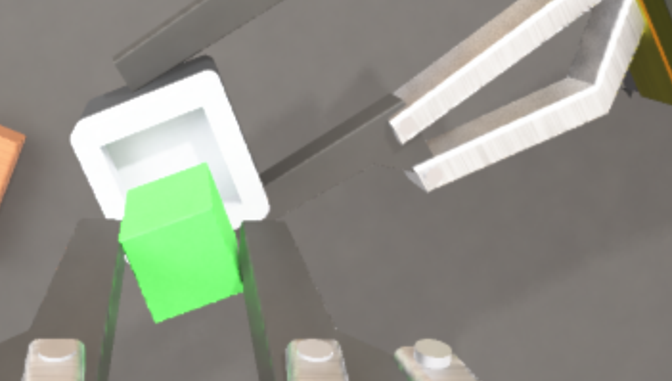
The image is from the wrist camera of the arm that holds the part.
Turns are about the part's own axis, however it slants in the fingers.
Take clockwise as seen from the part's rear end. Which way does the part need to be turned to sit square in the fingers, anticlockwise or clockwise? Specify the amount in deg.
clockwise, 22.1 degrees
